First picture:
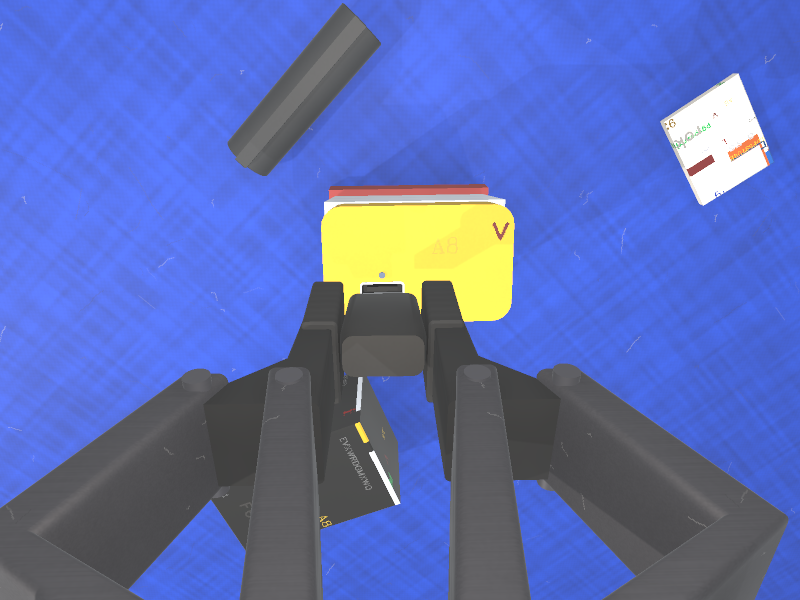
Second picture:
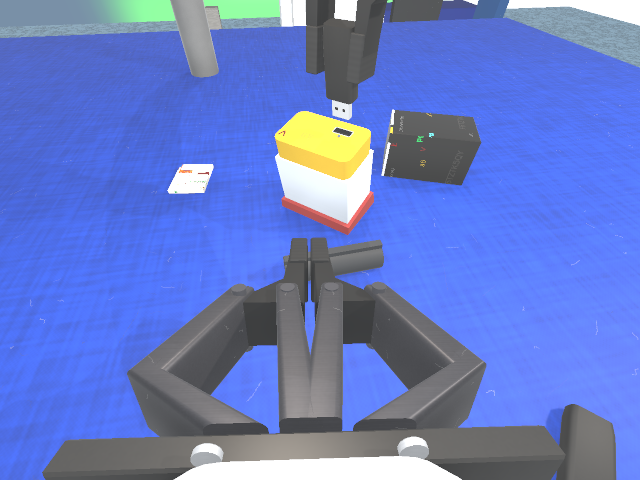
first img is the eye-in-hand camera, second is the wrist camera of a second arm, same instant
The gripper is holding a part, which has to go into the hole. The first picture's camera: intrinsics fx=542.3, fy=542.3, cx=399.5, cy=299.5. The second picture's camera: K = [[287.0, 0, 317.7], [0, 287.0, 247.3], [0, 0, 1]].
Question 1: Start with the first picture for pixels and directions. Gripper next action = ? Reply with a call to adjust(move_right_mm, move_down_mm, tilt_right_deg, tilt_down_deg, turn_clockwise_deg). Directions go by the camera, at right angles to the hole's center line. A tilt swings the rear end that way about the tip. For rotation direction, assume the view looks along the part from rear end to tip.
adjust(-0.2, 0.2, 0, 0, -1)
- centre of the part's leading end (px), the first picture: (383, 299)
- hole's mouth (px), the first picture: (382, 292)
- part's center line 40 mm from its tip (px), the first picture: (383, 341)
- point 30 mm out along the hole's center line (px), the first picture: (382, 317)
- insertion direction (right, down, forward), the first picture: [-0.03, -0.23, 0.97]
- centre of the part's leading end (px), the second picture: (342, 116)
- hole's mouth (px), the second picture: (342, 131)
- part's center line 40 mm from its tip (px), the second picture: (341, 45)
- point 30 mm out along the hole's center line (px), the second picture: (342, 86)
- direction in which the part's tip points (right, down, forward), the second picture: [0.08, 0.55, 0.83]
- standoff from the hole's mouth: 0.0115 m
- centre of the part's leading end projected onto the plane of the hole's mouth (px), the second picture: (342, 132)
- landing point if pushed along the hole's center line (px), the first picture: (383, 291)
